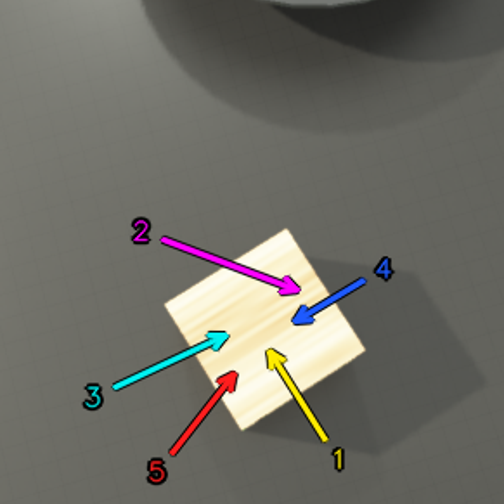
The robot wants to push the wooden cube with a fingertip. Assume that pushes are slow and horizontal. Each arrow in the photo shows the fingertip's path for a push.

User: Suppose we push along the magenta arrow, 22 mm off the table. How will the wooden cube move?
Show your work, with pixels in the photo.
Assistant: The push goes from [163, 239] to [296, 290].
In the photo, it goes mostly right.
The center of mass is at [263, 334].
The push's line passes above the center of mass.
Pushing right, above the center of mass, turns it clockwise.
Answer: It slides, and turns clockwise by about 25° (seen from above).
